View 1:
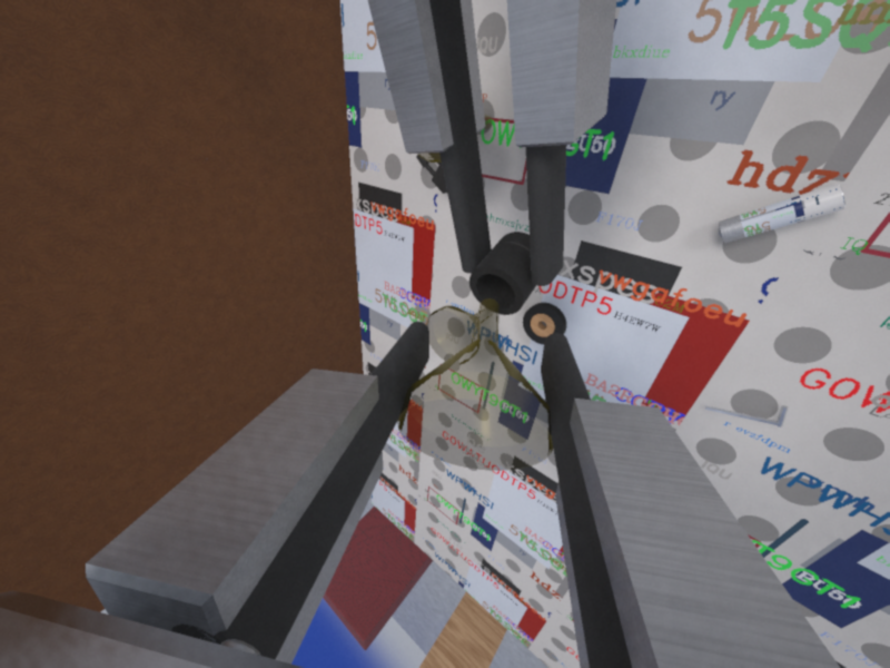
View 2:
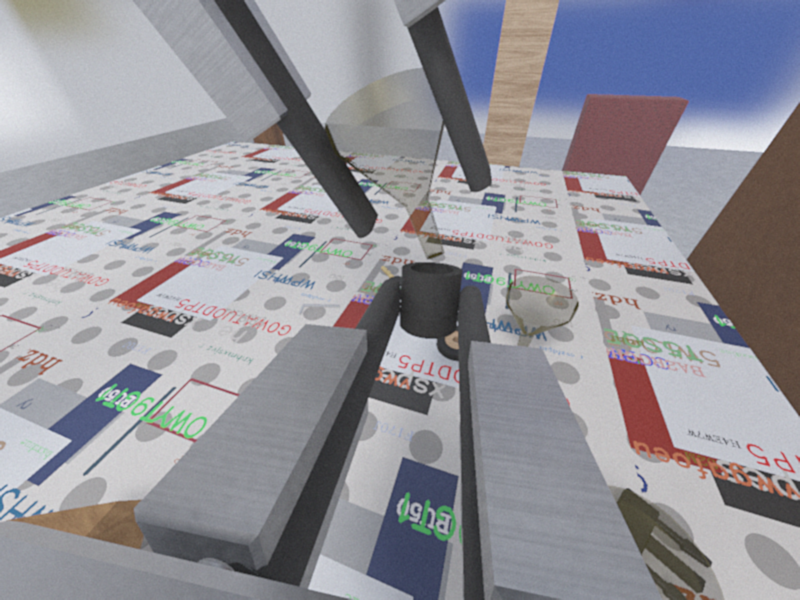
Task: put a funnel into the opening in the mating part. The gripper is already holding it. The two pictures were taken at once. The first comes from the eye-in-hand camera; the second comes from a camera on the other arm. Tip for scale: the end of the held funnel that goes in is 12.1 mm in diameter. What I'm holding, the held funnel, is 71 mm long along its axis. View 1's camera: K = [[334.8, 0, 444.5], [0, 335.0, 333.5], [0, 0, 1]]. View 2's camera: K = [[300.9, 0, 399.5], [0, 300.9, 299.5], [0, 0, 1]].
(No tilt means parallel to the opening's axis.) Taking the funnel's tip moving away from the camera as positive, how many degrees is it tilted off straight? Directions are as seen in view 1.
13°
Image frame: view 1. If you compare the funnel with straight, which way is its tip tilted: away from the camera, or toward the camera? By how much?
Away from the camera, 13 degrees
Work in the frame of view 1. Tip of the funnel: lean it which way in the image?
Right
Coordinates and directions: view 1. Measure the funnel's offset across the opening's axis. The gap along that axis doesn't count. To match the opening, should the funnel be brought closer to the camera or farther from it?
Closer
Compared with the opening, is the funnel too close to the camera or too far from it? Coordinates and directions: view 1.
Too far
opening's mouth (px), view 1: (495, 291)
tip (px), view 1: (489, 305)
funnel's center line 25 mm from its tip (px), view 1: (484, 343)
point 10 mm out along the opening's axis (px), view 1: (485, 304)
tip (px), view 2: (435, 255)
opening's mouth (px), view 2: (431, 268)
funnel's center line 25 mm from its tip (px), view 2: (418, 207)
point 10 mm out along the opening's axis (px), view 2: (433, 248)
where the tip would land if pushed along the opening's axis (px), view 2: (434, 266)
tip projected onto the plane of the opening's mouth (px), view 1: (494, 298)
